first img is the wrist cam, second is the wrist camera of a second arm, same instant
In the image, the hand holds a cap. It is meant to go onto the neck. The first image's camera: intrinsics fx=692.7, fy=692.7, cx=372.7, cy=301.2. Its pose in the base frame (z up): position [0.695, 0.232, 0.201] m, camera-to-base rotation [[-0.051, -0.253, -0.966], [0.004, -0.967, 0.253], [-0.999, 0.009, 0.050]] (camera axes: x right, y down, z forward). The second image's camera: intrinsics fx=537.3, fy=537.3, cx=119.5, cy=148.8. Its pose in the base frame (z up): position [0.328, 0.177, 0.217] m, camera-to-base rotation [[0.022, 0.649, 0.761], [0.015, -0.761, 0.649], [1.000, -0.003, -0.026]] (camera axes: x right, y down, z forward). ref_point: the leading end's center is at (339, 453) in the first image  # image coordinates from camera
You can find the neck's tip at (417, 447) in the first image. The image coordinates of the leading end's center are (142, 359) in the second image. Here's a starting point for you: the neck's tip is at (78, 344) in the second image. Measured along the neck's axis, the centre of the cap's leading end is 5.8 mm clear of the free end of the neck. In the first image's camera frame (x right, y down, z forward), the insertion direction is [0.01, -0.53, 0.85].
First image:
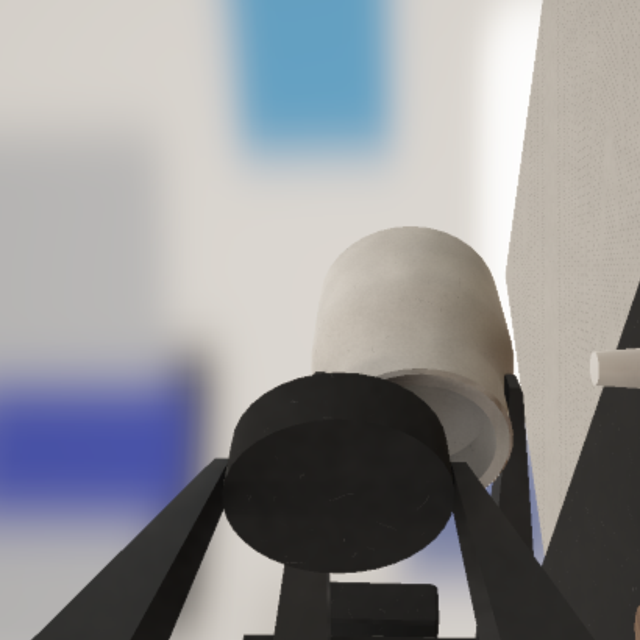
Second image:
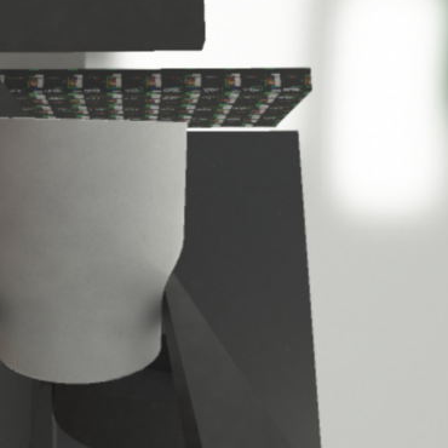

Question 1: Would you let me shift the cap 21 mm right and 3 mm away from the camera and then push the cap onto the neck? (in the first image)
Not yet. Swing the cap's back end 3° toward the camera, pivoting on its leading end. Then make that move, and slide it straight on.
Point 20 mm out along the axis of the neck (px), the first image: (421, 503)
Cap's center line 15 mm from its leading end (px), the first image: (339, 499)
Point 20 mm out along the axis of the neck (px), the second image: (77, 405)
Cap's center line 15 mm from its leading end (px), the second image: (139, 405)
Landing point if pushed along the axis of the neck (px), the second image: (142, 342)
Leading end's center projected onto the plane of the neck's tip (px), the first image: (341, 438)
